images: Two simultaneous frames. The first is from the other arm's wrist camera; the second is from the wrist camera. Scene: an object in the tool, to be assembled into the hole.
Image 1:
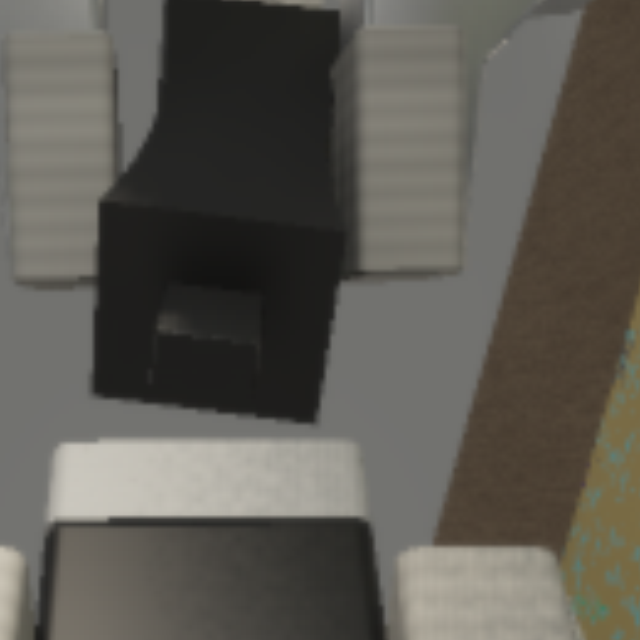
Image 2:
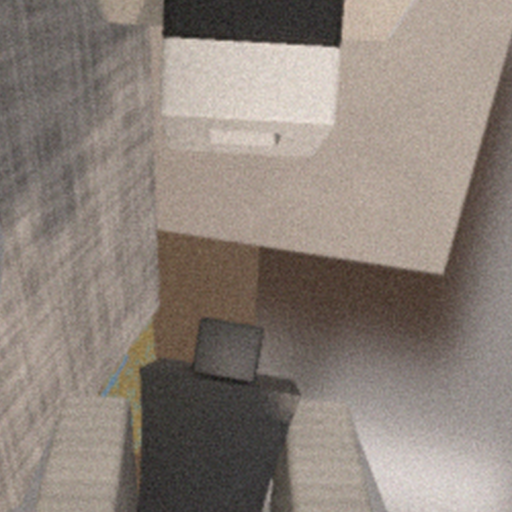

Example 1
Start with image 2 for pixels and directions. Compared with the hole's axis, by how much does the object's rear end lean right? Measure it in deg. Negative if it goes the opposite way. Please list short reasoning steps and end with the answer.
Tip at [233, 322]
20 mm back along its center line: [209, 460]
If it were straight, that would be at [225, 461]
The difference has a component of 15.5 px left
At about 6.93 px/mm, that's 15.5 / 6.93 = 2.2 mm
Its rear end leans asin(2.2 / 20) = 6° that way, so its tip points right
Answer: -6
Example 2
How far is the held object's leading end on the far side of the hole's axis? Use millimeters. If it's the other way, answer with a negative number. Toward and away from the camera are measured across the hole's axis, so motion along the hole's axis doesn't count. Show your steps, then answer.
Image 2: tip at [233, 322], hole at [243, 138]
Image 1: tip at [204, 366], hole at [207, 539]
Let g be the gap along the axis, d the offset away from image 2's camera, and s the offset to the right in image 2
s ≈ 0.0 mm
In image 2 it looks 23.8 mm out along the axis: 0.97 g + 0.24 d = 23.8
In image 1 it looks 14.5 mm out along the axis: 0.66 g - 0.75 d + 0.04 s = 14.5
Solving: g = 24.1 mm, d = 1.9 mm
Answer: 1.9
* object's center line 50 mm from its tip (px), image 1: [252, 100]
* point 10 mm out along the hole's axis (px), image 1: [206, 453]
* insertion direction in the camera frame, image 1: [0.01, 0.67, -0.74]
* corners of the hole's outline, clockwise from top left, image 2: [207, 129], [282, 133], [276, 146], [207, 142]
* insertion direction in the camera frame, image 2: [0.05, -0.99, -0.15]
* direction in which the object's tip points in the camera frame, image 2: [0.16, -0.98, -0.15]
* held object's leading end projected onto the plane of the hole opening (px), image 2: [243, 141]
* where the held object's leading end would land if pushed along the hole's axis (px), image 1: [206, 557]
